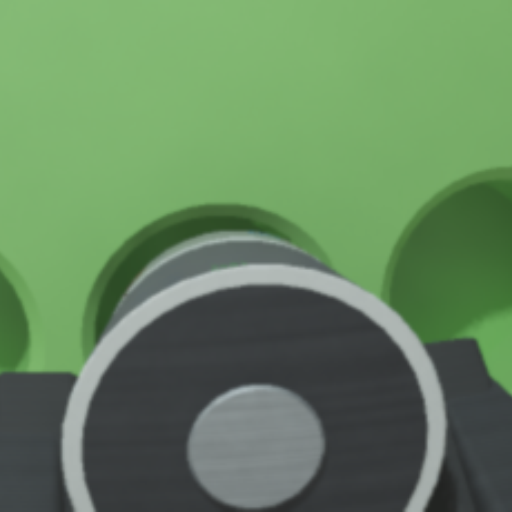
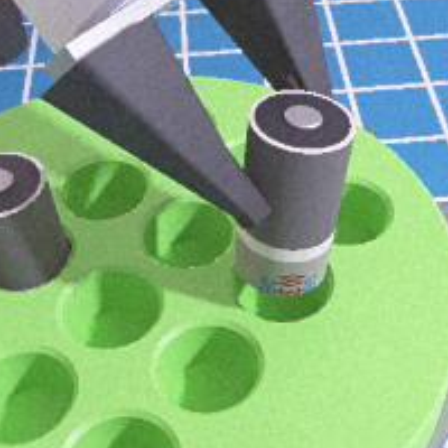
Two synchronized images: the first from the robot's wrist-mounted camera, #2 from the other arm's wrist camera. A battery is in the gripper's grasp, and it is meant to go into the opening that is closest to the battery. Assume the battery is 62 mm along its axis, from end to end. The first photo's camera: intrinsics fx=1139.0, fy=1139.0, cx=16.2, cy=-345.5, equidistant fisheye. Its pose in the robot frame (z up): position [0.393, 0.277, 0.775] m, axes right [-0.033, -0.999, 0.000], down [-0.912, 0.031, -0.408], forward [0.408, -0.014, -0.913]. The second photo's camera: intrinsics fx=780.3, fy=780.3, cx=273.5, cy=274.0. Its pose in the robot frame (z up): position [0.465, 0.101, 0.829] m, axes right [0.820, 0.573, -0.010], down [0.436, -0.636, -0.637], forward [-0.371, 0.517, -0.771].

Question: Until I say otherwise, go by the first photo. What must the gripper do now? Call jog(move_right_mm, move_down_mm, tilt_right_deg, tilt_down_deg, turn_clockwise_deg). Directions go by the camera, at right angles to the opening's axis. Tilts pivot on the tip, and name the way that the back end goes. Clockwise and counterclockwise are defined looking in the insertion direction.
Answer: jog(-0.3, -0.4, 8, 2, 0)
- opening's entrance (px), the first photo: (216, 331)
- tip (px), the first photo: (231, 345)
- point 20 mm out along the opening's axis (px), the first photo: (243, 356)
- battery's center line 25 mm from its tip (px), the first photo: (239, 376)
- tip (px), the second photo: (280, 263)
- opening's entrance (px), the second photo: (281, 280)
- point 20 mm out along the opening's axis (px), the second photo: (281, 244)
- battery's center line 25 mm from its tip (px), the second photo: (288, 210)
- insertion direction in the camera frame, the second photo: [0.01, 0.64, 0.77]
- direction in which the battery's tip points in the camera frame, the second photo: [-0.11, 0.70, 0.70]
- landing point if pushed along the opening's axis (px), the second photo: (280, 280)
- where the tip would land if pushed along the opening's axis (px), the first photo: (219, 333)
